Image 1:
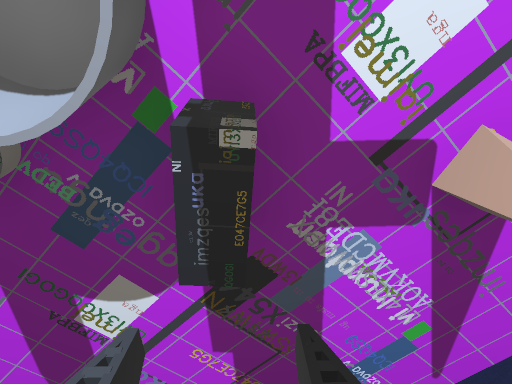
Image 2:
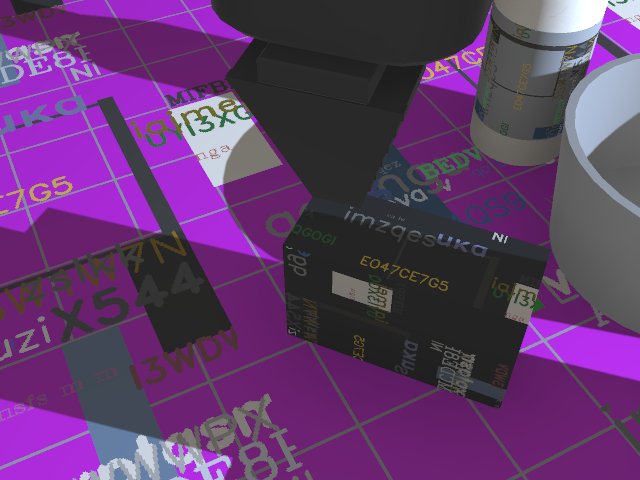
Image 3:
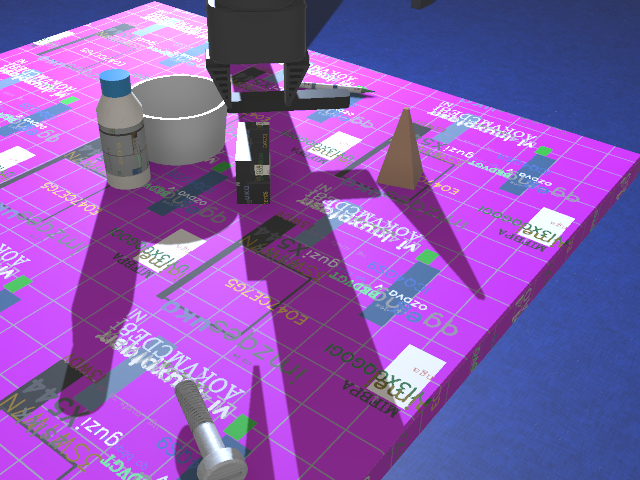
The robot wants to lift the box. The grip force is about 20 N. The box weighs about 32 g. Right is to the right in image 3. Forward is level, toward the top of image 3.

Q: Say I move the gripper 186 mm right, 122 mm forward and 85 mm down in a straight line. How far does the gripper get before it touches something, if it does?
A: All the way
